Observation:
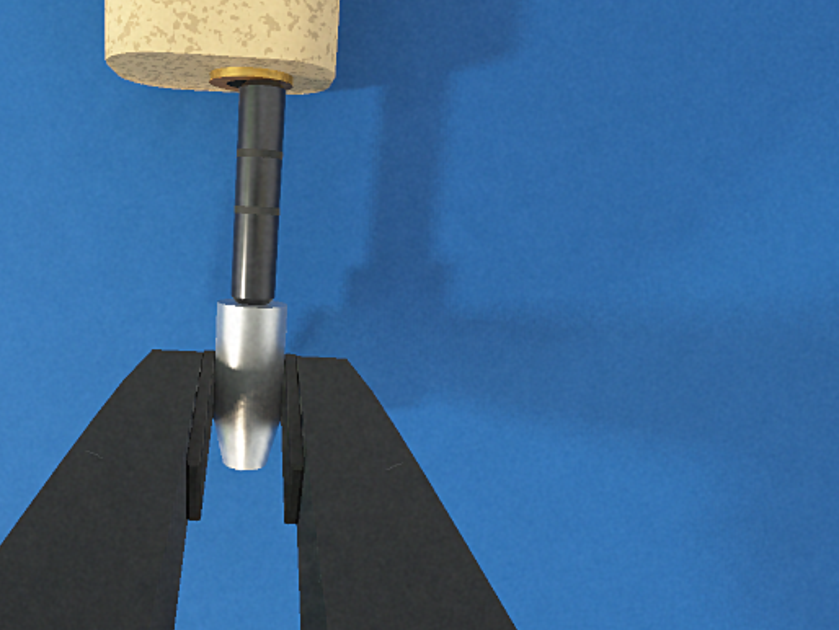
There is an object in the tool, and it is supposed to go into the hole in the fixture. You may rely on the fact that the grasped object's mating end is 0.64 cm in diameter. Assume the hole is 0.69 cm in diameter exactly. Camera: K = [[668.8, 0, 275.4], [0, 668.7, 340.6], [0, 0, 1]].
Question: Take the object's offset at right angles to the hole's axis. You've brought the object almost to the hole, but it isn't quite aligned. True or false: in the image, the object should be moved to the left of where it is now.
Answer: True

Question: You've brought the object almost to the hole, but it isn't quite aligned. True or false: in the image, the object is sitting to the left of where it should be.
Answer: False

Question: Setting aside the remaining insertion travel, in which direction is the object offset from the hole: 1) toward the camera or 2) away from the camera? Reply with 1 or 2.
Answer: 1

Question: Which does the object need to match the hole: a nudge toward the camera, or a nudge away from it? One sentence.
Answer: It needs a nudge away from the camera.

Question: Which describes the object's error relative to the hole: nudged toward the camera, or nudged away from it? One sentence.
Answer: It's nudged toward the camera.
